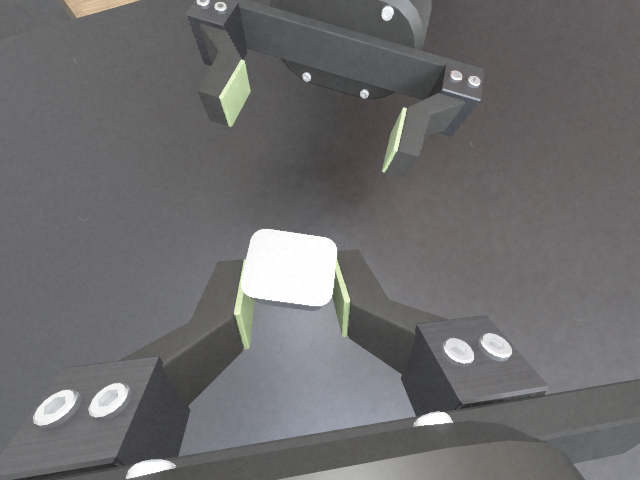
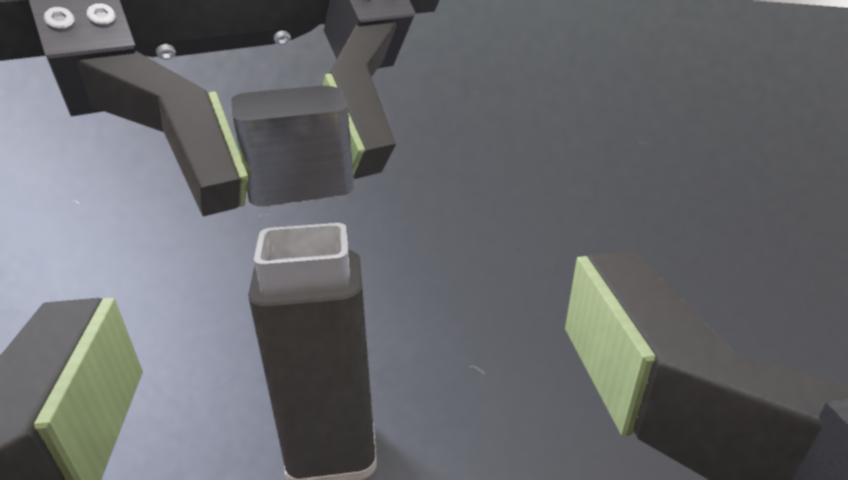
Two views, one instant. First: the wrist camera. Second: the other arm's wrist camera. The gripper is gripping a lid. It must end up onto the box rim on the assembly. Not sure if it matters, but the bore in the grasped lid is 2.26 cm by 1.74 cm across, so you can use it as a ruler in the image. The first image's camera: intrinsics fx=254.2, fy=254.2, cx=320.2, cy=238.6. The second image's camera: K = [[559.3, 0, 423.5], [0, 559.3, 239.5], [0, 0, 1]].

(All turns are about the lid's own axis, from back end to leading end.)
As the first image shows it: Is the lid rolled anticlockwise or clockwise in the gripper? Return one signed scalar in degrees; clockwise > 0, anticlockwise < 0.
+14
